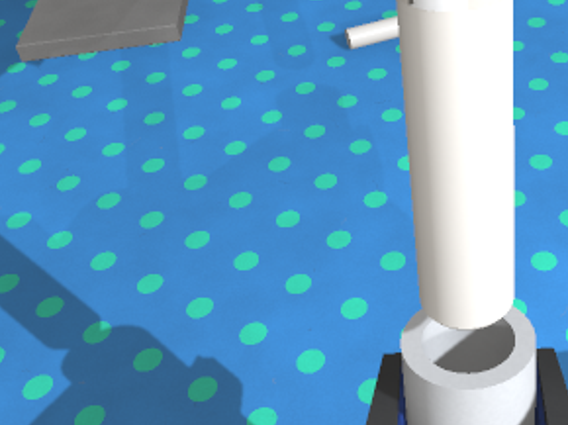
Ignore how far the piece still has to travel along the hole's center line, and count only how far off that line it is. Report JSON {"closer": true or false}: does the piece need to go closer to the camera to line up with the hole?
{"closer": false}

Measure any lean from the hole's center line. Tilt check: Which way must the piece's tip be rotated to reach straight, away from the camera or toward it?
The tip must be rotated 3° toward the camera.
